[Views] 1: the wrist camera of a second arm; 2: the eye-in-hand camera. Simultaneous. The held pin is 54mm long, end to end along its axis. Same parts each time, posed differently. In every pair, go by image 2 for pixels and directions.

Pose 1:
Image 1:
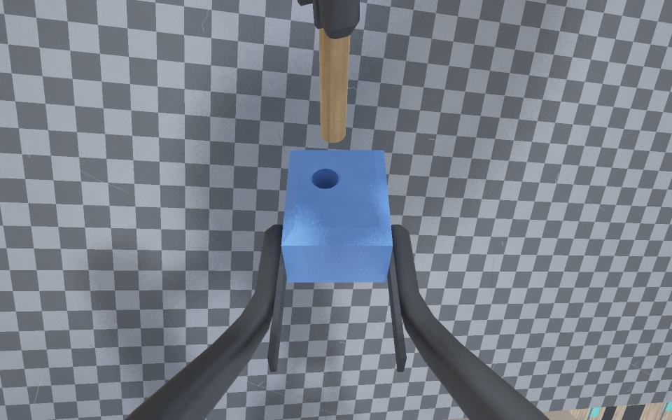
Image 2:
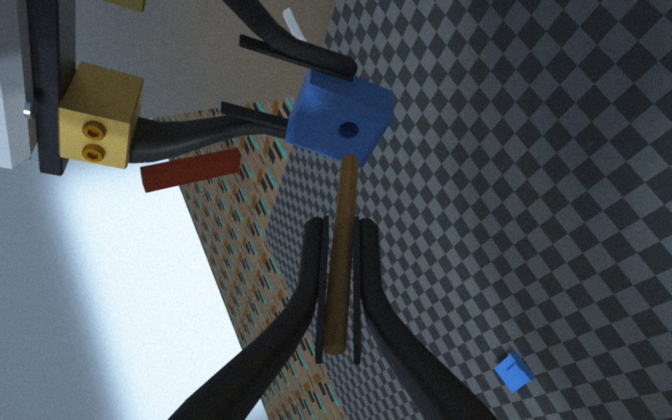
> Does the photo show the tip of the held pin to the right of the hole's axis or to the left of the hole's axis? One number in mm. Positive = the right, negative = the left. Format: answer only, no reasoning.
0.3

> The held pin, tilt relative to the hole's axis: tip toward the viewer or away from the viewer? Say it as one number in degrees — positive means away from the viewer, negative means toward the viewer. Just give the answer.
0.2

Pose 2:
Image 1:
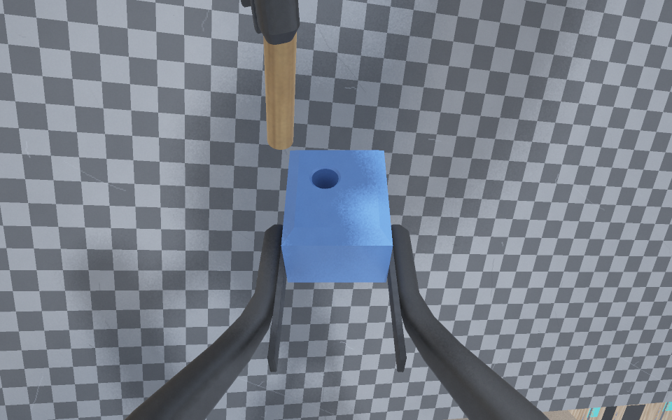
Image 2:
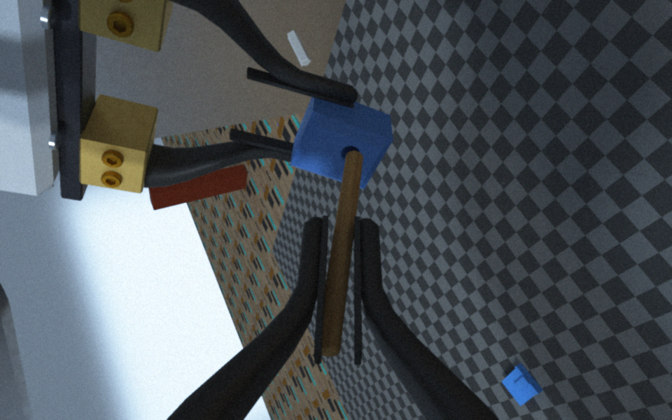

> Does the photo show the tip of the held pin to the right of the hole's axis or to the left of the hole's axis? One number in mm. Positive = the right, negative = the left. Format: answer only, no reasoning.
1.1

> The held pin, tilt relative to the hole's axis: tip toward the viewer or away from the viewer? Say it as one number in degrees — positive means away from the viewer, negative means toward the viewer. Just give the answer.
-4.2

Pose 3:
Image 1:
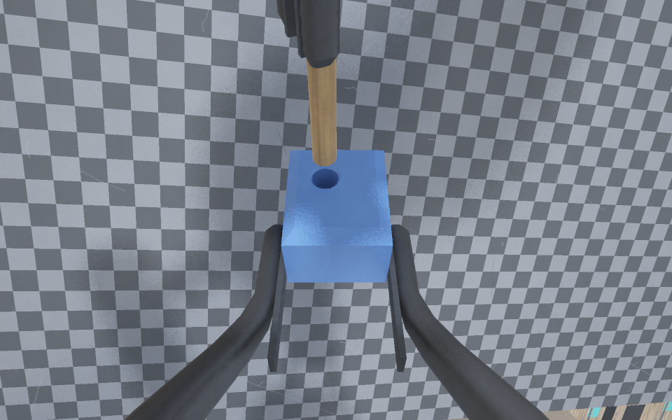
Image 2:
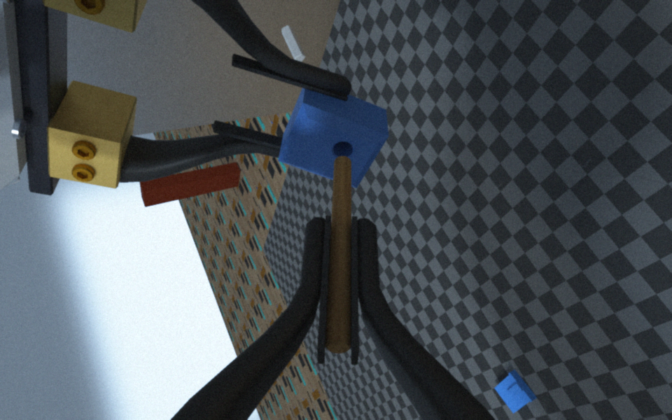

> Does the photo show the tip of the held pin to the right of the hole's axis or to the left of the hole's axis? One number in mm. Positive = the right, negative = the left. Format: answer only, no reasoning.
0.0

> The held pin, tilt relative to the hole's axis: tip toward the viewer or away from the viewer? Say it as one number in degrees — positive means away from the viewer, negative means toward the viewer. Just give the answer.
0.0

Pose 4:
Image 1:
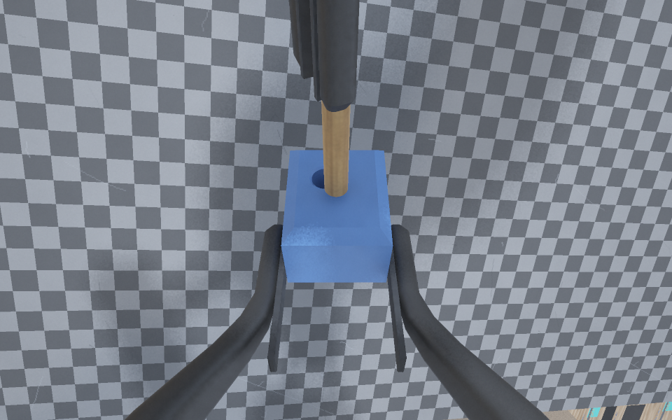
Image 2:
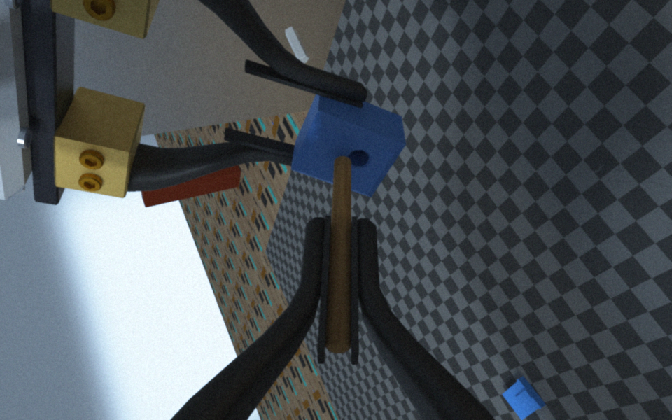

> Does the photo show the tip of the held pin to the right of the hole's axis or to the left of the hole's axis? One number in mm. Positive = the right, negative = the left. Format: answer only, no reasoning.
-4.2

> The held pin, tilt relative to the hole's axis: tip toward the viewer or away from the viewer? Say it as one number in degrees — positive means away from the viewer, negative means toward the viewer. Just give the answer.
0.0

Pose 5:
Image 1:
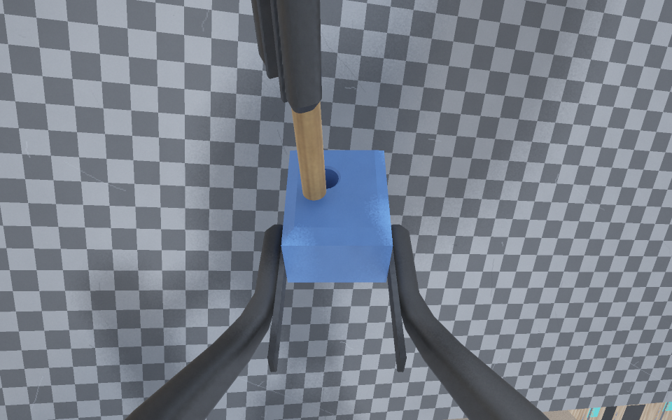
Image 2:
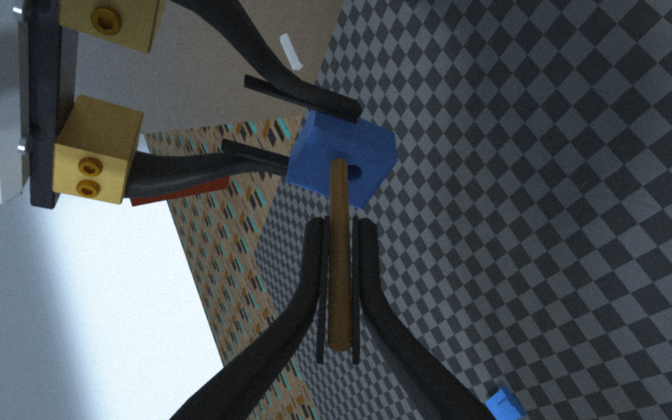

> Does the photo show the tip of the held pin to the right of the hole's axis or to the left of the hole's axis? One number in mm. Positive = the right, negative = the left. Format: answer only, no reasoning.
-3.5

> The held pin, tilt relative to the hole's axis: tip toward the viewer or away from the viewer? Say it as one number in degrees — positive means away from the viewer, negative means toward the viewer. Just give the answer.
1.0
